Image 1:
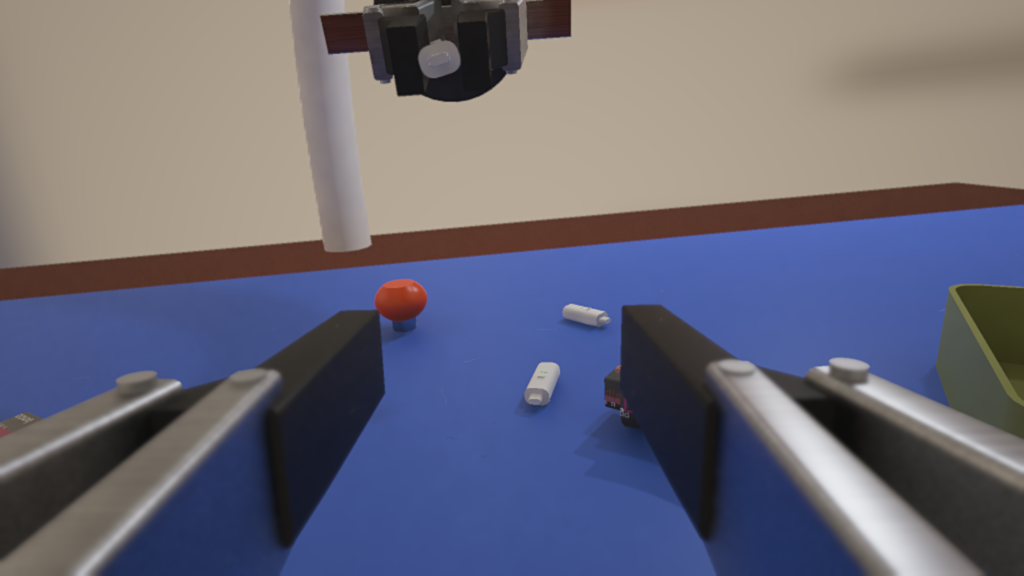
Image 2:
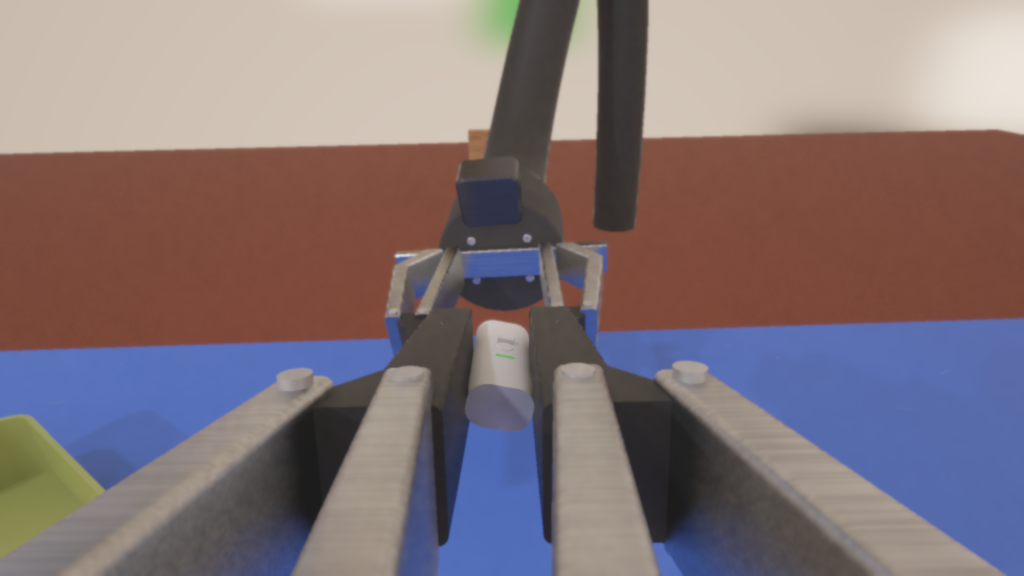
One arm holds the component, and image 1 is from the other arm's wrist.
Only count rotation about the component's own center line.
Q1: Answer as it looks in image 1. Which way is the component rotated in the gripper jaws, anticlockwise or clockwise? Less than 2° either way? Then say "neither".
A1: anticlockwise
